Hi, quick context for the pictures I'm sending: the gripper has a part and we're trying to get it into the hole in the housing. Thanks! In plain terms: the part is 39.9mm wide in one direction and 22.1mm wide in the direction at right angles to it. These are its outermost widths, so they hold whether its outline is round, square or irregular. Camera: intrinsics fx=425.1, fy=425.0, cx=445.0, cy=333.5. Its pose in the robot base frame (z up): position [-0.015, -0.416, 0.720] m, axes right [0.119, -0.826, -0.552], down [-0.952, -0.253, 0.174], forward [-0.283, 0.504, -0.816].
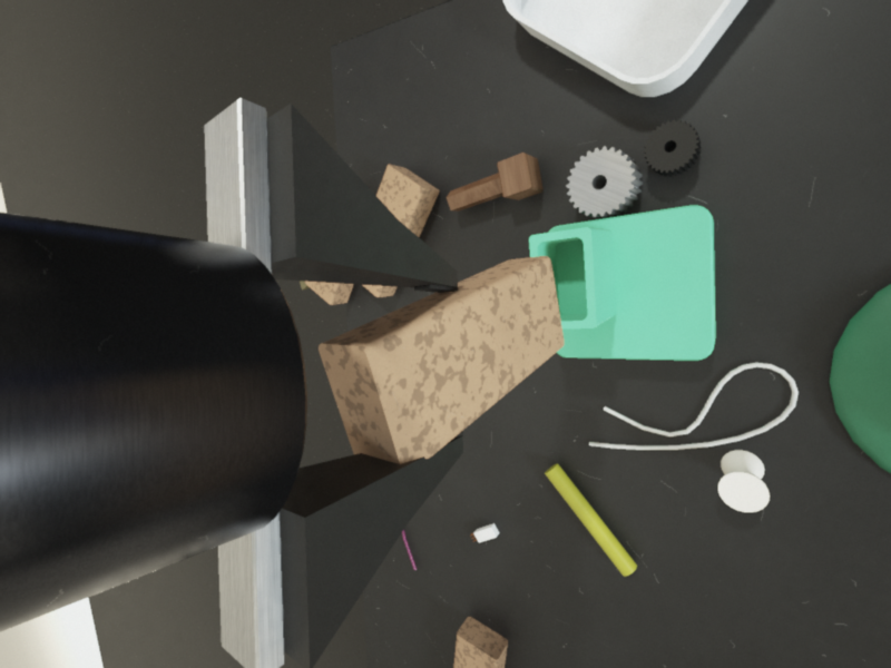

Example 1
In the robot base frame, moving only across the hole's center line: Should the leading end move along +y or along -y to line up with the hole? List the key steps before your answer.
Move toward the bottom of the picture ≈ -7.1 mm, along [-0.90, -0.44, 0.00]
Move to the far side ≈ 0.8 mm, along [-0.44, 0.90, 0.00]
y: -7.1 × -0.44 + 0.8 × 0.9 = 3.8 mm
Answer: +y
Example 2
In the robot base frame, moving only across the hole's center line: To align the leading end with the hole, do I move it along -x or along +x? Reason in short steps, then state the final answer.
Move toward the bottom of the picture ≈ -7.1 mm, along [-0.90, -0.44, 0.00]
Move to the far side ≈ 0.8 mm, along [-0.44, 0.90, 0.00]
x: -7.1 × -0.9 + 0.8 × -0.44 = 6.0 mm
Answer: +x
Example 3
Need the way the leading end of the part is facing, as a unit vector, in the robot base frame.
[0.23, -0.10, -0.97]
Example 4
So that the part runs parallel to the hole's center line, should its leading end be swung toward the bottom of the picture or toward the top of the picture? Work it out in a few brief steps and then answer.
Leading end at (534,303)
50 mm back along its center line: (462,348)
If it were straight, that would be at (476,321)
The difference has a component of 23.8 px toward the bottom of the picture
At about 2.95 px/mm, that's 23.8 / 2.95 = 8.1 mm
Its rear end leans asin(8.1 / 50) = 9° that way, so its leading end points toward the top of the picture
Answer: down
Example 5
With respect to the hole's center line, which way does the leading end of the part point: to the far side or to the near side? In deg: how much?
11 degrees to the near side
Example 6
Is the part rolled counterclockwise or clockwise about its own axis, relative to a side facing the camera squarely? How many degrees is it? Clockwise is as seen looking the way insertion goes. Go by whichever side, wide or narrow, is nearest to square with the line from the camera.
26 degrees clockwise
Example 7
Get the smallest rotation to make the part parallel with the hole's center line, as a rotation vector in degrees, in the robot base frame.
[6, 13, 0]
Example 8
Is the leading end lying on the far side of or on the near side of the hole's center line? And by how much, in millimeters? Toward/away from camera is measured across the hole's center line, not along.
0.8 mm to the near side
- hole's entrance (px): (561,280)
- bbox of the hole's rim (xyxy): [536, 236, 587, 321]
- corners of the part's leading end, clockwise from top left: (503,260), (550,255), (565,348), (520,346)
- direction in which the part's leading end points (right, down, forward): [0.64, -0.36, 0.68]
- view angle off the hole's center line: 19 degrees
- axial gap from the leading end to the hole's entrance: 43.6 mm
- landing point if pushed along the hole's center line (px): (566,293)
